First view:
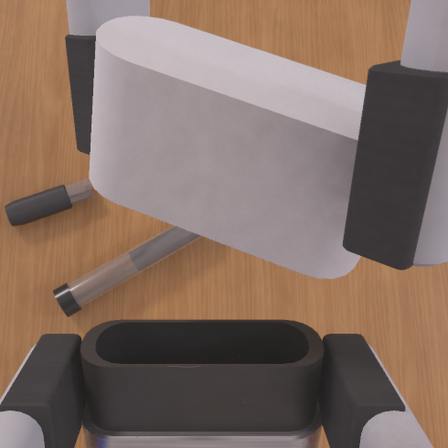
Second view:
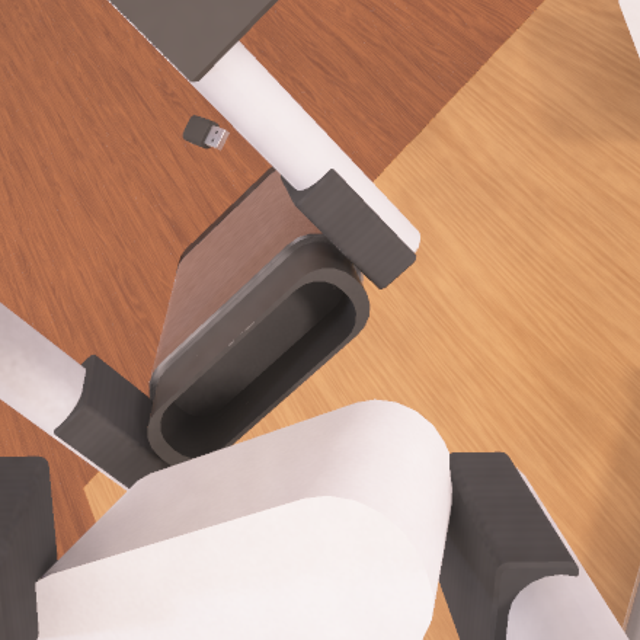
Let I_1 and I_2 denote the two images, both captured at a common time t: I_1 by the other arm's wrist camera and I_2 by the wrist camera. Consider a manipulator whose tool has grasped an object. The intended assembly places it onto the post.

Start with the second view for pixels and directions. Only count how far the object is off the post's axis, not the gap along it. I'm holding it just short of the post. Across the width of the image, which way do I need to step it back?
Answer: To the left.

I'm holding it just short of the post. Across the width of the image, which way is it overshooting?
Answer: To the right.

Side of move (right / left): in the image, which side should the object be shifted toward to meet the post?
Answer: Left

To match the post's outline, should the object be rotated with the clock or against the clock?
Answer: against

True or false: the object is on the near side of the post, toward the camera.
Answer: False

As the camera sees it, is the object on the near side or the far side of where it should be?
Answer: the far side

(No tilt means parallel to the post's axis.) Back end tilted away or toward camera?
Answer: toward

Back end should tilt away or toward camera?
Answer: away

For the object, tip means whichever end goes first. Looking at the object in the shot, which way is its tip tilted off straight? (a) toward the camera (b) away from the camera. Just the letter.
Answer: b

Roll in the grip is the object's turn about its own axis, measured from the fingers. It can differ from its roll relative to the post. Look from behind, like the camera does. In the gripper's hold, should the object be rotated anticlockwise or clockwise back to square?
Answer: It should be rotated clockwise by 27 degrees.

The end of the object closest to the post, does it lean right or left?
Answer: It leans right.
